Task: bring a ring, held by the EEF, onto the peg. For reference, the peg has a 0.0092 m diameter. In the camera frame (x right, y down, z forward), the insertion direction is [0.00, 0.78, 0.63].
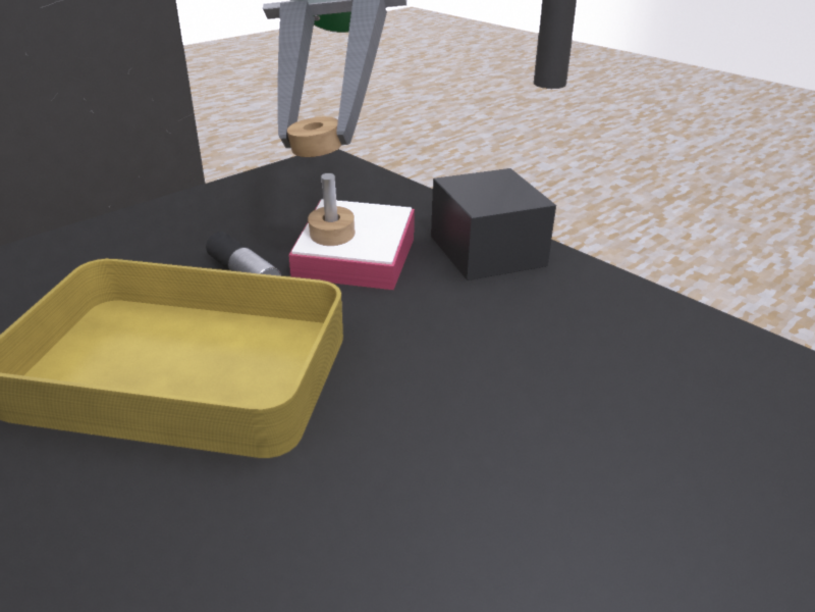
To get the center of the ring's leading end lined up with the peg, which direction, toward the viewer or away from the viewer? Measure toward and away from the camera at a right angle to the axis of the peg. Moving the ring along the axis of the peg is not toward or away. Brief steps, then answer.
Leading end at (317, 146), peg at (327, 176)
Gap along the axis ≈ 30.1 mm
Pushed straight on, it lands at (321, 188)
Its miss has a component of 11.2 px toward the viewer
Scale that way ≈ 0.71 px/mm
Offset = 11.2 / 0.71 = 15.8 mm
Final answer: Away
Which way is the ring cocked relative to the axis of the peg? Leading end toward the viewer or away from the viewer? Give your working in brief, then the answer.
If it were straight, the ring would be seen about 64° from end-on
It's seen about 70° from end-on
Its tail end leans 70 - 64 = 6° away from the viewer, so its leading end points toward the viewer
Final answer: Toward
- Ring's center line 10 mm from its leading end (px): (314, 131)
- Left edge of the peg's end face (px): (321, 176)
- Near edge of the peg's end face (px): (328, 179)
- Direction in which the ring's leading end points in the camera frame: [0.12, 0.82, 0.56]
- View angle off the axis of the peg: 62 degrees
